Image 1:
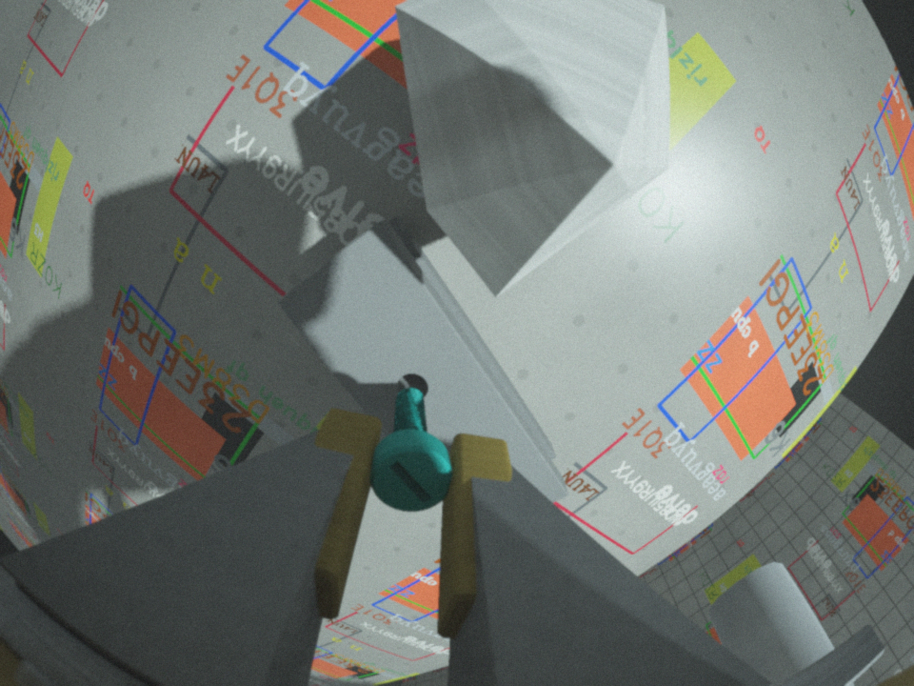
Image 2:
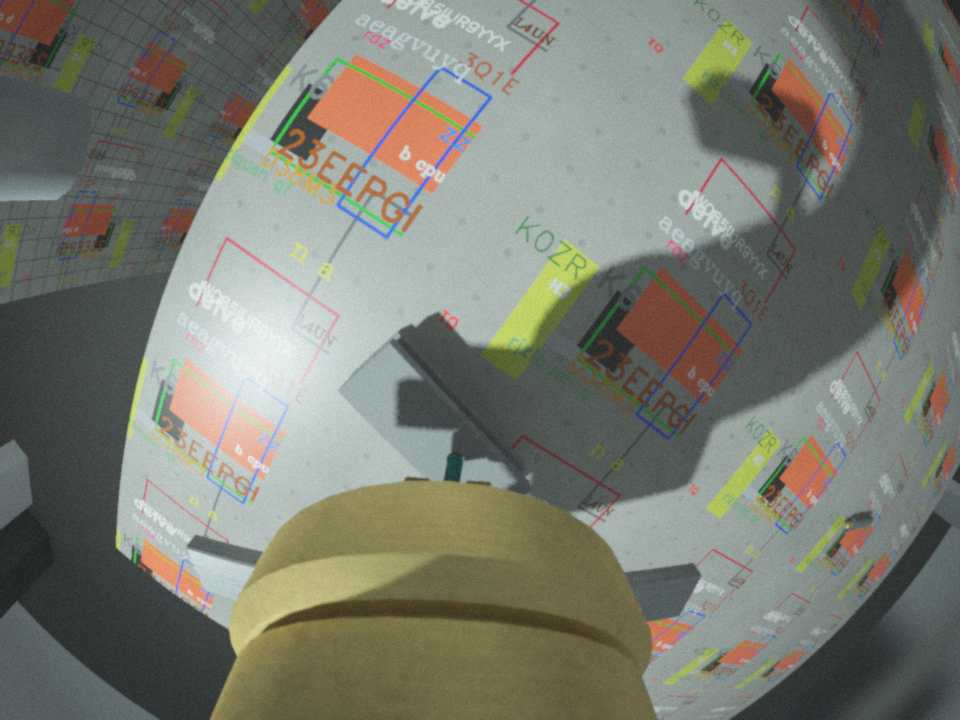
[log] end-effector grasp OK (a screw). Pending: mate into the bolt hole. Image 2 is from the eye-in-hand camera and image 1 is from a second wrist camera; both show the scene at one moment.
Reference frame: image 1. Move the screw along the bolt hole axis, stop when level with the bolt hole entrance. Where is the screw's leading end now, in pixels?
(411, 392)

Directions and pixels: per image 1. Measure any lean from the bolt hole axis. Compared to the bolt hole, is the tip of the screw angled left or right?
Left.

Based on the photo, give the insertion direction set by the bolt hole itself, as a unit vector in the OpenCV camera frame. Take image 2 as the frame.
[-0.04, -0.27, 0.96]

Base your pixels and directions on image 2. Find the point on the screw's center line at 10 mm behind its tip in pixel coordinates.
(452, 478)

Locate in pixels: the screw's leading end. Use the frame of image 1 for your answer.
(410, 400)

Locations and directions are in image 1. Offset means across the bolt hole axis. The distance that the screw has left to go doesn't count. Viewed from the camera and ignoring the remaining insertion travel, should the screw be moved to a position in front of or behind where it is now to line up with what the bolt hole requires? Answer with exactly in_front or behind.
in_front

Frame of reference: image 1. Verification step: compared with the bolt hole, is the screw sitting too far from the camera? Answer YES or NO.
YES

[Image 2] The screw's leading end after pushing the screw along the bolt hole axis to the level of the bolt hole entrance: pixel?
(455, 456)

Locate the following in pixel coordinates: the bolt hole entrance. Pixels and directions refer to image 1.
(412, 387)

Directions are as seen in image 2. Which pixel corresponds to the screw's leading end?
(455, 461)

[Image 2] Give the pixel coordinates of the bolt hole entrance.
(455, 459)

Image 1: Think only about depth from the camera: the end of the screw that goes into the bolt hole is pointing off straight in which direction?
Away from the camera

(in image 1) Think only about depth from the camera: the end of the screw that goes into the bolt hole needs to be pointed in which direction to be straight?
Toward the camera

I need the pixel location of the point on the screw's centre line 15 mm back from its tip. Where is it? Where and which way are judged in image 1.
(410, 435)

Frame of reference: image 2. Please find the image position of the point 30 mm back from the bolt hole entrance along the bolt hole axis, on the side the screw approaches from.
(454, 506)
